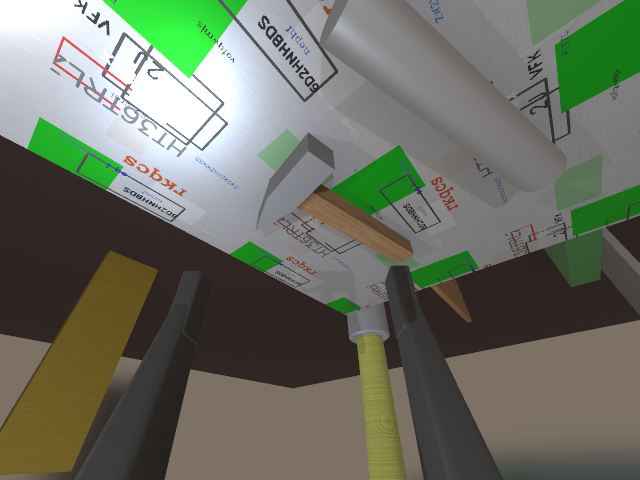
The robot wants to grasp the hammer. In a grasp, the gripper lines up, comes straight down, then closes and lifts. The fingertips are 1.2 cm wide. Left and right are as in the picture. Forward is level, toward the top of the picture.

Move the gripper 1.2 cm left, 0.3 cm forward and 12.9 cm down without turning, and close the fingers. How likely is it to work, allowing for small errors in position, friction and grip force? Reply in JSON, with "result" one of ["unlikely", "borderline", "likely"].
{"result": "unlikely"}

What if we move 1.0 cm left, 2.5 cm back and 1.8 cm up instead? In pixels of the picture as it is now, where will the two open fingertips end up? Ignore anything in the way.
[196, 336] and [364, 332]

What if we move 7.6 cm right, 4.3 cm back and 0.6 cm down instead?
[356, 304] and [492, 300]
